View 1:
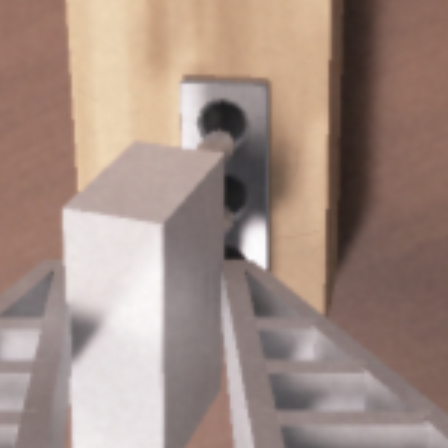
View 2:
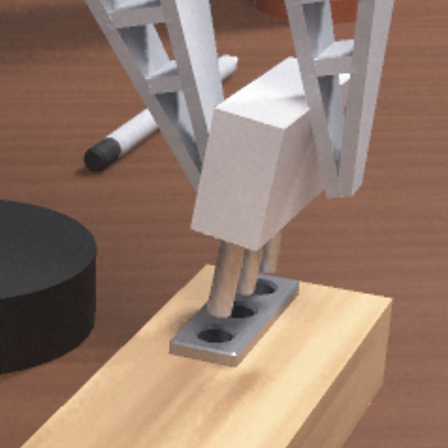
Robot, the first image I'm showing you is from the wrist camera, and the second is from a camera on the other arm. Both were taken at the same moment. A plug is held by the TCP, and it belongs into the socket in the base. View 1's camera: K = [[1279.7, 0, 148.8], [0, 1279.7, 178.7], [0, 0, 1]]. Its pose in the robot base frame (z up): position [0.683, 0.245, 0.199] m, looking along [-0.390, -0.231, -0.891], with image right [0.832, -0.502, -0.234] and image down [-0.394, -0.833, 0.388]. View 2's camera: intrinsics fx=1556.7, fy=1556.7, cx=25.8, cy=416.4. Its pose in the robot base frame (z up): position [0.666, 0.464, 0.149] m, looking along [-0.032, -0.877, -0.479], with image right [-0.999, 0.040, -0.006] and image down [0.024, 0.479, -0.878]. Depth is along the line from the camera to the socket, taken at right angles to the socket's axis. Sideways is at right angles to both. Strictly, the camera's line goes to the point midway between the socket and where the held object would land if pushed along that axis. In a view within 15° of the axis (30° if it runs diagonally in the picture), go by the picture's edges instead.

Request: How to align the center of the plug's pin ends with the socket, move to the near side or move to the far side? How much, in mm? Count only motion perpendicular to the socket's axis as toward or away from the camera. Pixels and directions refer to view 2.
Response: Near side, 1.7 mm
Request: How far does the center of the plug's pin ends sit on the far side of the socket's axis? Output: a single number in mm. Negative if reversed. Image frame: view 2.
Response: 1.7
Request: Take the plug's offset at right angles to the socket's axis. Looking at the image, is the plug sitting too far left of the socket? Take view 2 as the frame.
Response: No
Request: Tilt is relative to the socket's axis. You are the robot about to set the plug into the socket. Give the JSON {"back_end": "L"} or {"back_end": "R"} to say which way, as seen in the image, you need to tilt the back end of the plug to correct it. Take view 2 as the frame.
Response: {"back_end": "L"}
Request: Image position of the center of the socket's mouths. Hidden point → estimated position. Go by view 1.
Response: [224, 197]
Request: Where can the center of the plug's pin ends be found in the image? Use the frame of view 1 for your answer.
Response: [218, 218]
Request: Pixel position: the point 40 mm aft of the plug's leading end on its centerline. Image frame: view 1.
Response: [115, 348]
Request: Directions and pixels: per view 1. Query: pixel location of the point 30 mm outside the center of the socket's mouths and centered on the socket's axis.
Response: [183, 288]
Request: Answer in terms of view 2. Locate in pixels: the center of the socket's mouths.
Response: [237, 309]
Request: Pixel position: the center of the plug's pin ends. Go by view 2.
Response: [242, 289]
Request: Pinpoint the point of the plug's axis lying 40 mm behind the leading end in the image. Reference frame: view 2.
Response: [286, 92]
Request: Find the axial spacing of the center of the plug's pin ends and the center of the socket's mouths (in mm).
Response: 3.6 mm
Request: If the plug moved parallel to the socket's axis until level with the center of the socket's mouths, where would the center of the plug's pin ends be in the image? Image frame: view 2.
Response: [241, 305]
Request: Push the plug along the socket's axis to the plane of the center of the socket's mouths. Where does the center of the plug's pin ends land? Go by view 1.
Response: [223, 208]
